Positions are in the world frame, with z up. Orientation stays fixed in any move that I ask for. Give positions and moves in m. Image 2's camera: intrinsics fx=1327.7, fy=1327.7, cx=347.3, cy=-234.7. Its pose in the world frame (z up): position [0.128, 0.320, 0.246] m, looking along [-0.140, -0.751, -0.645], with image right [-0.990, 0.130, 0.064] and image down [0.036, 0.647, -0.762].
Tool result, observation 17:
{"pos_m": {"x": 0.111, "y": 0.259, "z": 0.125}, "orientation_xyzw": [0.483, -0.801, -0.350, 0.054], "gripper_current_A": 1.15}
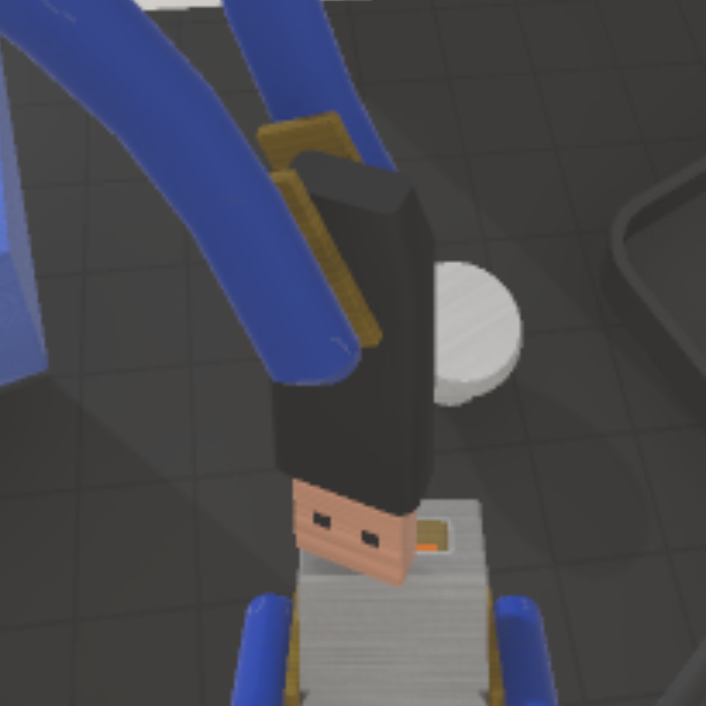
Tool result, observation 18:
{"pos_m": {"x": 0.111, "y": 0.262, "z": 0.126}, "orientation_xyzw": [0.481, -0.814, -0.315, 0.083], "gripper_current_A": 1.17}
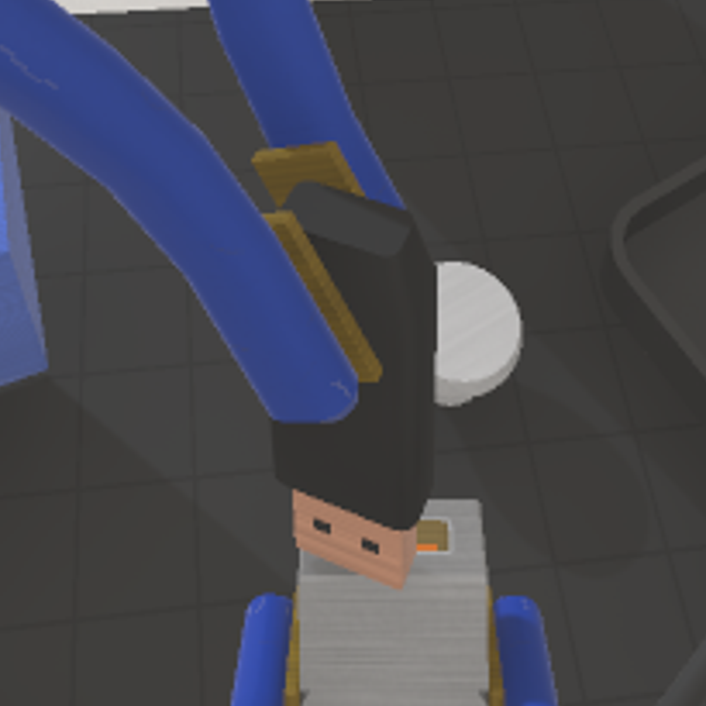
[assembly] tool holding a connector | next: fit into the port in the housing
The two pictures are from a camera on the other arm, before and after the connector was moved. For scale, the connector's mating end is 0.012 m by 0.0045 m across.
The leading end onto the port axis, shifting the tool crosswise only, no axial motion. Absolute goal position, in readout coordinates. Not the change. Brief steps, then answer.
Now at {"x": 0.111, "y": 0.262, "z": 0.126}
Move by {"x": -0.004, "y": -0.003, "z": -0.002}
x: 0.111 - 0.004 = 0.107
y: 0.262 - 0.003 = 0.259
z: 0.126 - 0.002 = 0.124
=> {"x": 0.107, "y": 0.259, "z": 0.124}

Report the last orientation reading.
[0.481, -0.814, -0.315, 0.083]

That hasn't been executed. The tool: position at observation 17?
{"x": 0.111, "y": 0.259, "z": 0.125}

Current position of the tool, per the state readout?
{"x": 0.111, "y": 0.262, "z": 0.126}
